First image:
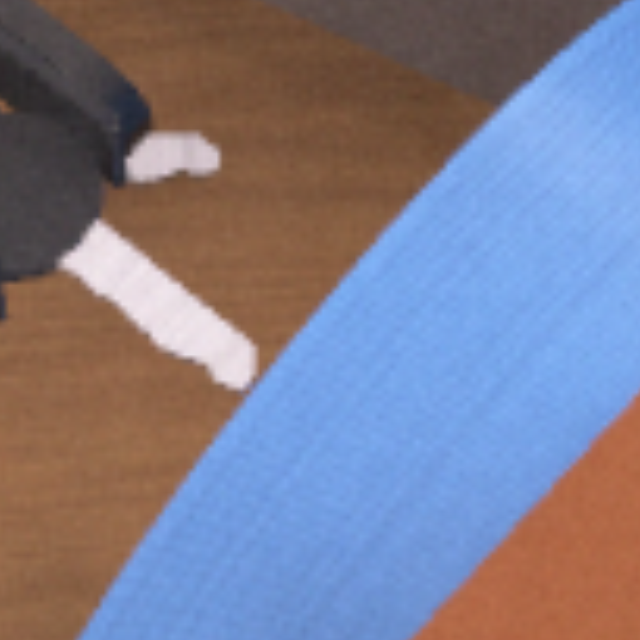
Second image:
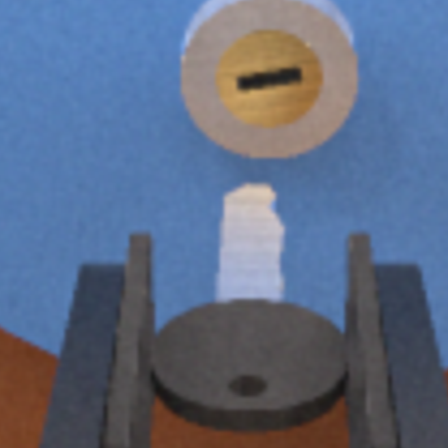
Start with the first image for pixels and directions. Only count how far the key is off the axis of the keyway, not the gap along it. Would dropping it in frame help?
No

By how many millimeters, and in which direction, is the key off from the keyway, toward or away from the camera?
11.2 mm away from the camera

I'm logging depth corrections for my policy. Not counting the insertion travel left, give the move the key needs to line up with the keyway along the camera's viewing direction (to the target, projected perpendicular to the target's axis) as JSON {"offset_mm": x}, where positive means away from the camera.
{"offset_mm": -11.2}

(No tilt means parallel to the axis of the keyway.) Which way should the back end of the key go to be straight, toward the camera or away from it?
Toward the camera, by 2.3°.

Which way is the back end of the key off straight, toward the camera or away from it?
Away from the camera, by 2.3°.
